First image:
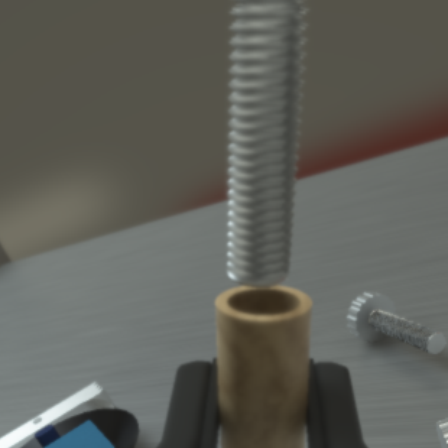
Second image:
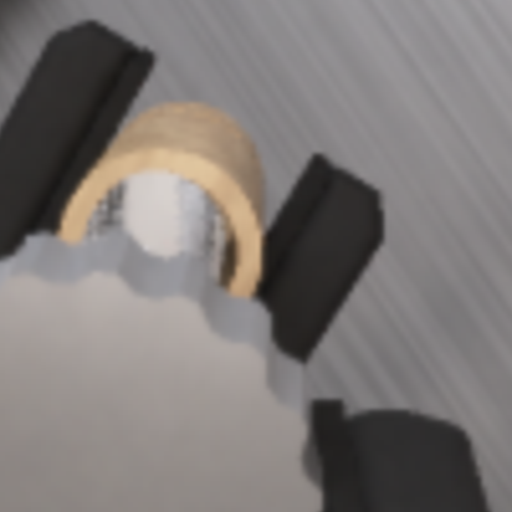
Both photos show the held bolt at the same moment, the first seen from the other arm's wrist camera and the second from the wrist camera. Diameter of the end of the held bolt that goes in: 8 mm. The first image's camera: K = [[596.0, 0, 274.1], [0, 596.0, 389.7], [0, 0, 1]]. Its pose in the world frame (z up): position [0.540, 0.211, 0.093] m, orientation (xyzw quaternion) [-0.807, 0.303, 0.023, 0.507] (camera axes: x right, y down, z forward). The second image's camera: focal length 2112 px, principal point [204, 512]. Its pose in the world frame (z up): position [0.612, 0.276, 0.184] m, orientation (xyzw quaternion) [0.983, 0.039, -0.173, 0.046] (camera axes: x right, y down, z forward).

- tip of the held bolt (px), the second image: [157, 235]
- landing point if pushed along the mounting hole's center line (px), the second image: [159, 228]
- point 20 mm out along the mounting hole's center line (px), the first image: [265, 130]
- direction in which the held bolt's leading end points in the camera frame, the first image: [-0.06, 0.80, 0.59]

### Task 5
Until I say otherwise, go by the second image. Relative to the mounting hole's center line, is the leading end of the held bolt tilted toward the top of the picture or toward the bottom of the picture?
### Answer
up

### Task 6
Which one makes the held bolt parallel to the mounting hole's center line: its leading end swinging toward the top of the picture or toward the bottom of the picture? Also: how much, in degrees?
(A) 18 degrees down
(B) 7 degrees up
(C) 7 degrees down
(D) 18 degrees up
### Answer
C
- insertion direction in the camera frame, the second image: [0.03, -0.26, 0.96]
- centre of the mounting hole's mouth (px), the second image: [159, 252]
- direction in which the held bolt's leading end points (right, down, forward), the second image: [0.05, -0.37, 0.93]
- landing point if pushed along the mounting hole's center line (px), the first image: [258, 297]

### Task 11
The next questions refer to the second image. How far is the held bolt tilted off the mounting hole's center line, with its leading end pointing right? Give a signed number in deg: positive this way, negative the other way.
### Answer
1

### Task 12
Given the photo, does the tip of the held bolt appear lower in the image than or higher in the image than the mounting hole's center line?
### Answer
higher
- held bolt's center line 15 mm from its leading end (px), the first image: [263, 150]
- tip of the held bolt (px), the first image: [258, 274]
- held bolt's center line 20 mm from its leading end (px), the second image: [127, 336]
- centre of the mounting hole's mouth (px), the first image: [263, 301]
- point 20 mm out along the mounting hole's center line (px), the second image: [139, 309]

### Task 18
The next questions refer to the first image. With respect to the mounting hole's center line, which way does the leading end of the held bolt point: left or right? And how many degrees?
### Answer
2 degrees left
